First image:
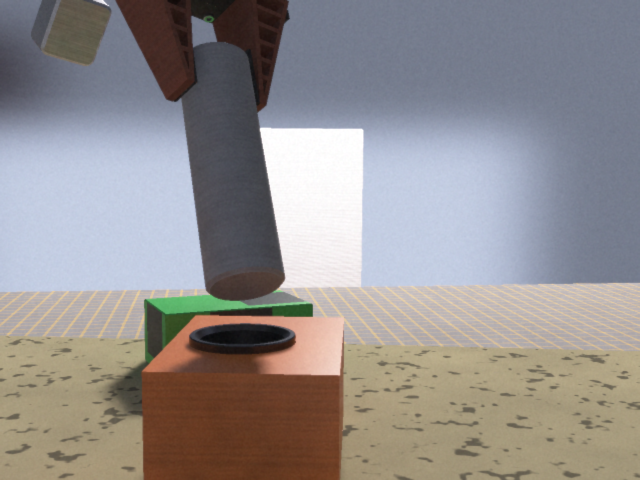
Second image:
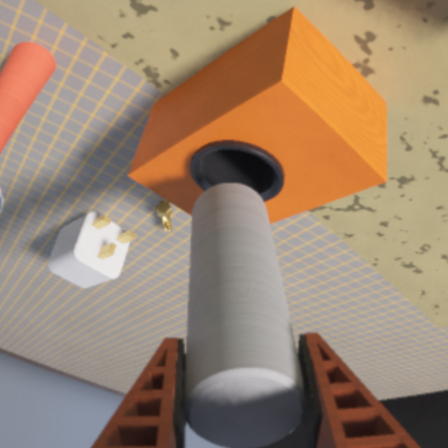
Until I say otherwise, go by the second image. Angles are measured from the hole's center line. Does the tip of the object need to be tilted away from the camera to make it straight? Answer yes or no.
no

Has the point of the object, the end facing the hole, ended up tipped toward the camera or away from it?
Away from it

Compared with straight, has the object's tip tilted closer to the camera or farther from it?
Farther from the camera.

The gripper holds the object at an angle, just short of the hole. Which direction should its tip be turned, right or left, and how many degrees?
Right, 8 degrees

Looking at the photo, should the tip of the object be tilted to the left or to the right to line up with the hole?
To the right.

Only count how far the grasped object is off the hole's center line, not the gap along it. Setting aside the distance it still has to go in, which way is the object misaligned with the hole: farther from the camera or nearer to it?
Farther
